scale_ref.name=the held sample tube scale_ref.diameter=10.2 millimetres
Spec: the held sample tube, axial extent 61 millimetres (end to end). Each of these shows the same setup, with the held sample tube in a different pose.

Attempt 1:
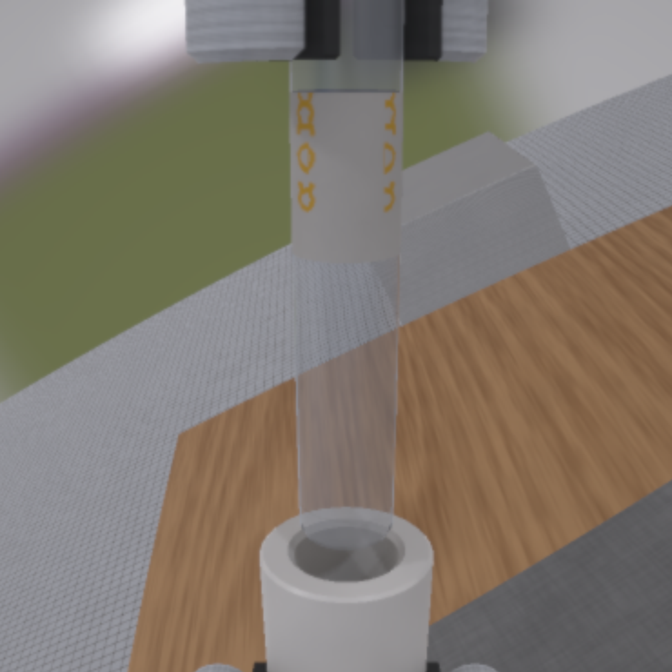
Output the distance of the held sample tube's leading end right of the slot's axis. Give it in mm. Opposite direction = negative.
0.0
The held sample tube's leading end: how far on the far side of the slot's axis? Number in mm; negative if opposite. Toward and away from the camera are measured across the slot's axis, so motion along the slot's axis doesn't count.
0.0
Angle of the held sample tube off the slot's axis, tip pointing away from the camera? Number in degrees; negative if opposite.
0
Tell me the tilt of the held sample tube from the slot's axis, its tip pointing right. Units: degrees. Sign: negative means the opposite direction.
0

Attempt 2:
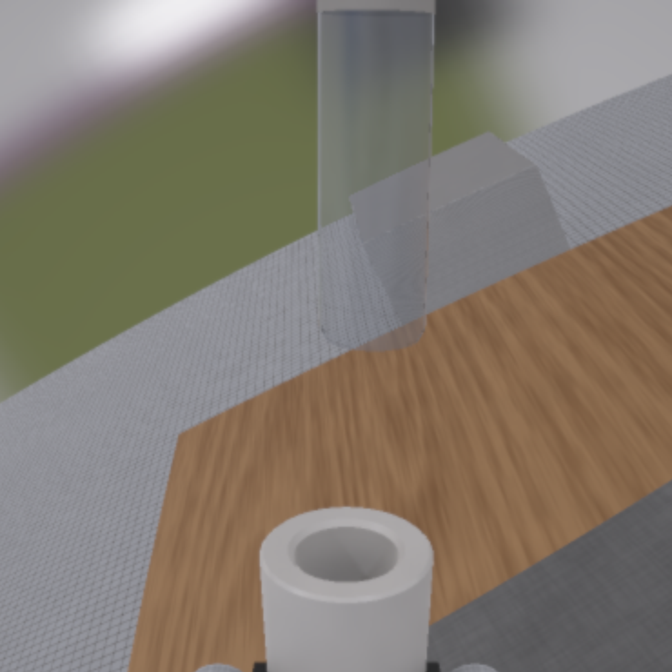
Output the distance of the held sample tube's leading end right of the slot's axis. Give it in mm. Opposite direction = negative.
2.5
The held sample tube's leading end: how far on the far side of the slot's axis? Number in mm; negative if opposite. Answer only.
-1.5
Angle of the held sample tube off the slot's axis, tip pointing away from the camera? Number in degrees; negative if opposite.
0
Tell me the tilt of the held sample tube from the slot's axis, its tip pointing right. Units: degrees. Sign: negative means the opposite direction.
0

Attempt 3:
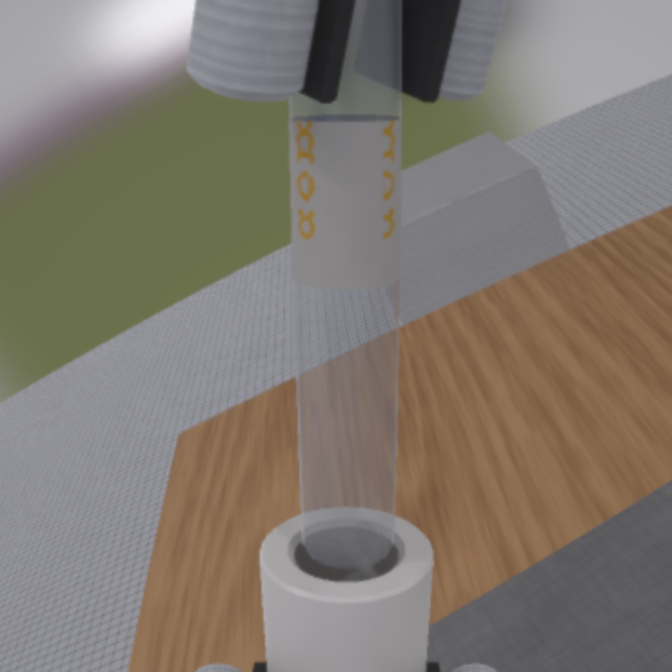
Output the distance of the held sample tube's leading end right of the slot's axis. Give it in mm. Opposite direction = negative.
0.2
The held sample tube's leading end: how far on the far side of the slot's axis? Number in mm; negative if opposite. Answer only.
0.2
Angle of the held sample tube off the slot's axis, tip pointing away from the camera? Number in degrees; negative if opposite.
0
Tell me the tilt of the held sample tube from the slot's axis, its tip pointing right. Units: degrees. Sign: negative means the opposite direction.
0

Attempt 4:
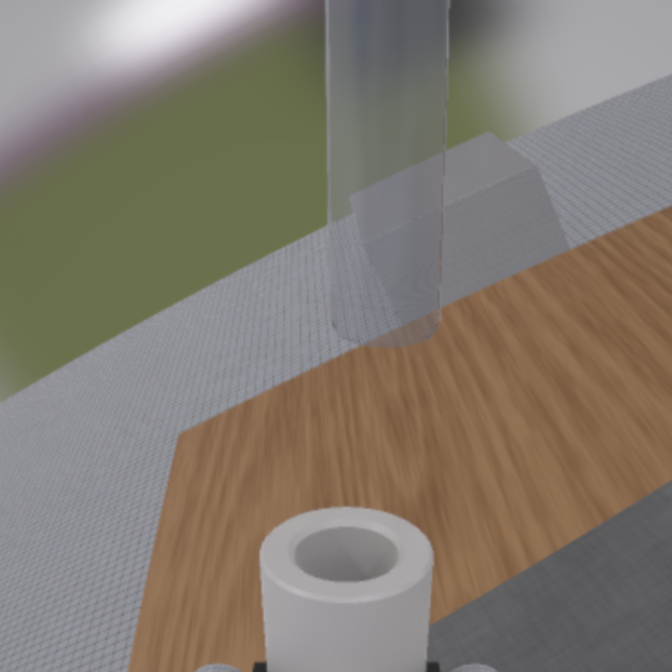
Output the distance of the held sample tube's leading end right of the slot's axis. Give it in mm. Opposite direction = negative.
3.6
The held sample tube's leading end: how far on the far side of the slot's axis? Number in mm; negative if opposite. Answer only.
-4.2
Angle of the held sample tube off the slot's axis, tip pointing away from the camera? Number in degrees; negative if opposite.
3
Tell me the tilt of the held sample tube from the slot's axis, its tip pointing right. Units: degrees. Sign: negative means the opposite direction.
0

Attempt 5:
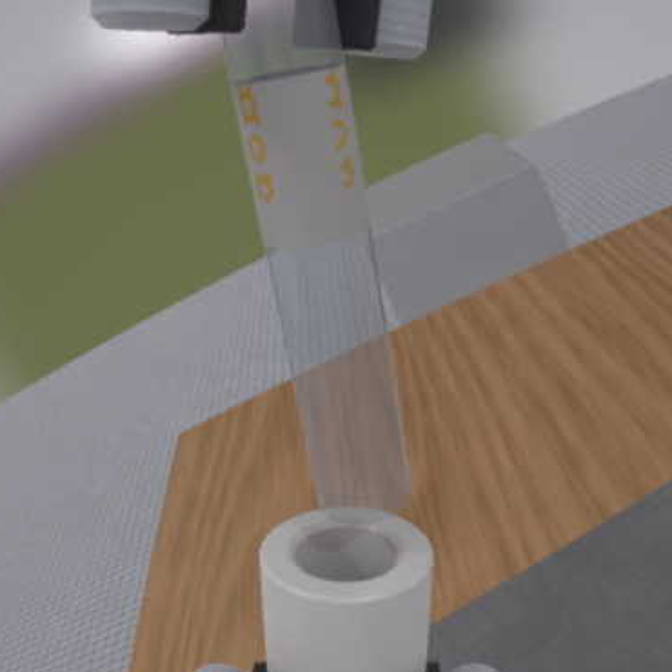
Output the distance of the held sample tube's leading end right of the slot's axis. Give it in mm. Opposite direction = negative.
2.1
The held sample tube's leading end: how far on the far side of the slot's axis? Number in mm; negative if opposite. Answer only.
1.8
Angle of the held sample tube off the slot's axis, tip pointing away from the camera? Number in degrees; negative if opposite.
4
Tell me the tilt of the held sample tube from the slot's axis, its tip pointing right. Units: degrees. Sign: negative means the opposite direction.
9

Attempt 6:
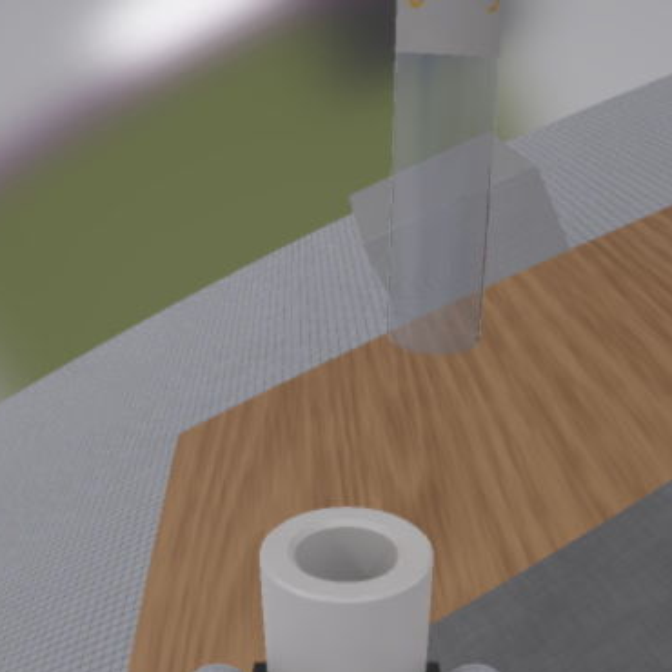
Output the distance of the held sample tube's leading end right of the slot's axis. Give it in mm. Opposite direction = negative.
8.8
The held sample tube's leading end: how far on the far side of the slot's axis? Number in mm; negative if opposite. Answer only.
8.3
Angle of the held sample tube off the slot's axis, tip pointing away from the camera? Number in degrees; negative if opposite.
0
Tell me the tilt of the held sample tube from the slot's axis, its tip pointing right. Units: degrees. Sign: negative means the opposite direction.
-1

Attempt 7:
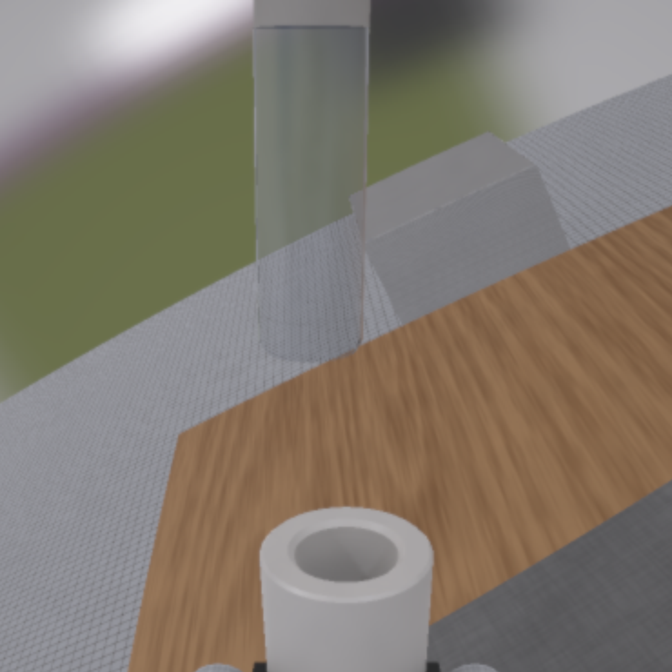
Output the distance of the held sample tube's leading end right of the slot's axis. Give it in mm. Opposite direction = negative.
-3.5
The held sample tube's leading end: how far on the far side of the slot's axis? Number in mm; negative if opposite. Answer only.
-0.9
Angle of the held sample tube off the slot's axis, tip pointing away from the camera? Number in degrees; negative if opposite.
0
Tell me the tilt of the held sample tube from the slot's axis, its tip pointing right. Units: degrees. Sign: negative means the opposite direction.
-1
